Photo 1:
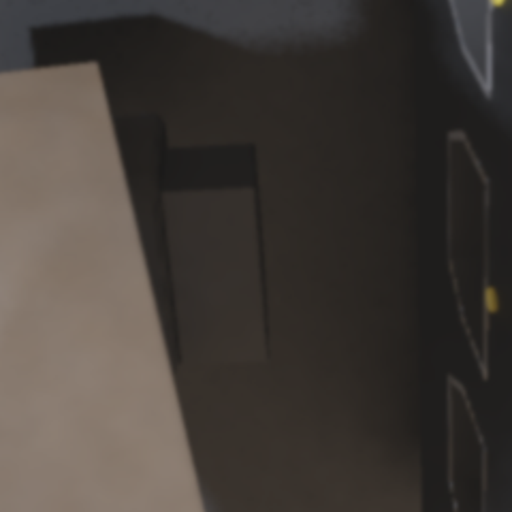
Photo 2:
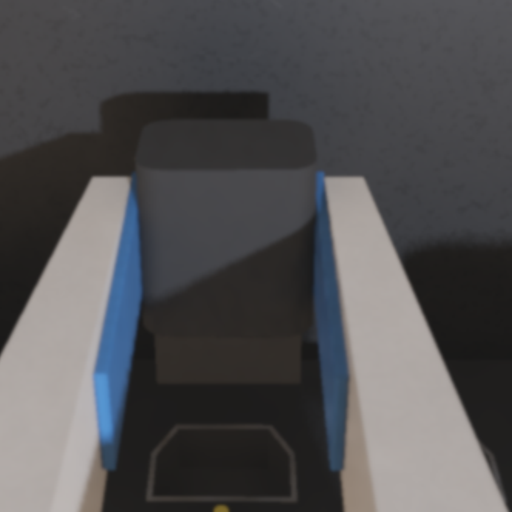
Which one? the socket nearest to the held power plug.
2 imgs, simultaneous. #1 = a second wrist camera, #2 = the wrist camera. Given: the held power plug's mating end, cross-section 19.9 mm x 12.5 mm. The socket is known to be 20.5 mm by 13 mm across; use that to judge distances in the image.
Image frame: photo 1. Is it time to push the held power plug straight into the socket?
No. Tilt the held power plug's rear end 3° down in the image and 4° towards the camera, pivoting on its tip. Move the held power plug 2 mm down in the image and 1 mm towards the camera. Then push it straight in.
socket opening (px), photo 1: (467, 238)
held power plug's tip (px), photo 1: (261, 238)
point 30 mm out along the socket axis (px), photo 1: (152, 270)
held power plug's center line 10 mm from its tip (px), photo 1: (158, 242)
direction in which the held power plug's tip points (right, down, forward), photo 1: [0.99, -0.07, -0.15]
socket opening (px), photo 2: (222, 461)
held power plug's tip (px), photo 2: (229, 356)
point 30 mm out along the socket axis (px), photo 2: (219, 306)
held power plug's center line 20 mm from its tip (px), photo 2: (227, 236)
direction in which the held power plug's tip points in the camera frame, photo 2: [0.01, 0.93, 0.37]
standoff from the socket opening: 19 mm
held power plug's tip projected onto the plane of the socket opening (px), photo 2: (230, 452)
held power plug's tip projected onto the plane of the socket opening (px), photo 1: (462, 217)
